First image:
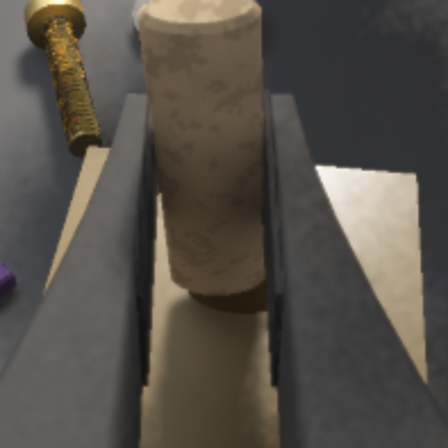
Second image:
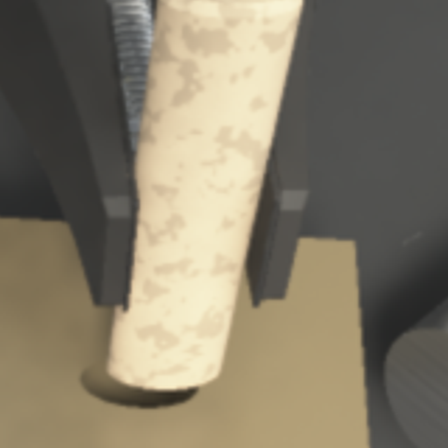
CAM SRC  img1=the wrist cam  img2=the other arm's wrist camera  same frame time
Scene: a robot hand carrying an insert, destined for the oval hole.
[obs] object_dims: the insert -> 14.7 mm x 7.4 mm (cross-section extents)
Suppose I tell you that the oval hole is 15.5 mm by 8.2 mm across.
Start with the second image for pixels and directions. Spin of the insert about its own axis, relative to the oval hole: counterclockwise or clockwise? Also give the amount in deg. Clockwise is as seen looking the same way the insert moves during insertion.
counterclockwise, 7.3°
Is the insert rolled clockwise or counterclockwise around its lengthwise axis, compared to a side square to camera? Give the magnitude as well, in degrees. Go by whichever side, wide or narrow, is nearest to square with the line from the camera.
counterclockwise, 14.6°
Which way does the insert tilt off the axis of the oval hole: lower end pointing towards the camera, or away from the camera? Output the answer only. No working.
towards
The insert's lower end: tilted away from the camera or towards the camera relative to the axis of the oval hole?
towards
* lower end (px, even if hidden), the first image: (218, 276)
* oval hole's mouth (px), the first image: (236, 290)
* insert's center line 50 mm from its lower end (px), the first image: (201, 43)
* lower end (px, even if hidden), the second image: (163, 372)
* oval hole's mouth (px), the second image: (139, 382)
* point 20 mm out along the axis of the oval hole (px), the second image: (154, 279)
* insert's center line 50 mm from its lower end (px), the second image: (223, 39)
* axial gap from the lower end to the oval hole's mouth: 2.7 mm
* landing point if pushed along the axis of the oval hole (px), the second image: (160, 385)
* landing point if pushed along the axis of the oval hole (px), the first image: (218, 287)
